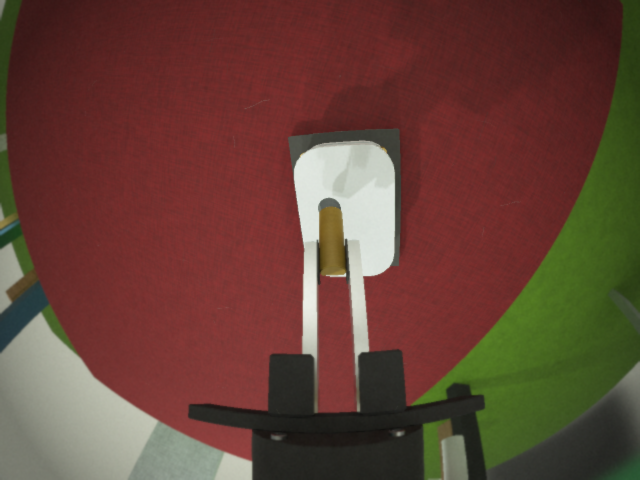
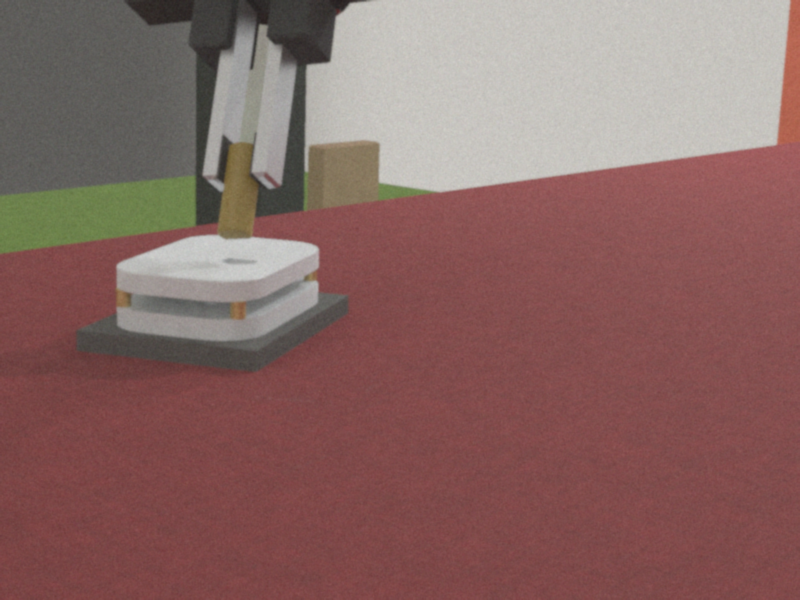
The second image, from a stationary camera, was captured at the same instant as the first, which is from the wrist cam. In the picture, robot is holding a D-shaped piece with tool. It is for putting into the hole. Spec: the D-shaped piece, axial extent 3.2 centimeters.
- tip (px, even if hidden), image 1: (330, 213)
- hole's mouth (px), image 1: (329, 208)
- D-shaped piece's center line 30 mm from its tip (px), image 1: (332, 267)
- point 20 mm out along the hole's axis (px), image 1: (324, 223)
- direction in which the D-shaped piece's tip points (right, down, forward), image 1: [-0.01, -0.84, 0.54]
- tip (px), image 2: (234, 236)
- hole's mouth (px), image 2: (239, 261)
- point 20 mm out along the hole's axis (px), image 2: (239, 202)
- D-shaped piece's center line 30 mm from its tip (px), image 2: (245, 155)
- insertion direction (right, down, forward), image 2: [-0.03, 0.98, 0.22]
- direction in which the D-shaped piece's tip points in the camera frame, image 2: [-0.09, 0.95, -0.31]
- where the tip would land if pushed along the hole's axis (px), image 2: (234, 260)
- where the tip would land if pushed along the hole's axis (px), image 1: (332, 207)
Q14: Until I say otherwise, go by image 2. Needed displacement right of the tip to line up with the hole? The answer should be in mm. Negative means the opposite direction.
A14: 1.7
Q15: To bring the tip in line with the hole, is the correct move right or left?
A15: right
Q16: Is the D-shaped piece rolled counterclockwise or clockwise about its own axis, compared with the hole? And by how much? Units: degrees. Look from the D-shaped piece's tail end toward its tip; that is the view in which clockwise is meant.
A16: clockwise, 5°
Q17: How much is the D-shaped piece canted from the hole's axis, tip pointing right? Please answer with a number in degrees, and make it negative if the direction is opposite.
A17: -7
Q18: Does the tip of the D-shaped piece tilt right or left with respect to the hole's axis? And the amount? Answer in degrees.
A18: left, 7°
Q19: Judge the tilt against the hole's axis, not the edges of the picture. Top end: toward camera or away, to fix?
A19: toward
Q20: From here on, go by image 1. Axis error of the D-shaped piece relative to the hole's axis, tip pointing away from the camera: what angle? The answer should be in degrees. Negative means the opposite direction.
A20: -27
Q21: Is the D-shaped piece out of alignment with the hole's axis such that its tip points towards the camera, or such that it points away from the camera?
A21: towards
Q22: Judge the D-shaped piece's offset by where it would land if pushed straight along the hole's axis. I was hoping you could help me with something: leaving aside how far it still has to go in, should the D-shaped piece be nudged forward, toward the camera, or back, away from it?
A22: back
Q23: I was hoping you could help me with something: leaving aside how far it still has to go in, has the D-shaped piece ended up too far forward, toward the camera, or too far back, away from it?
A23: forward
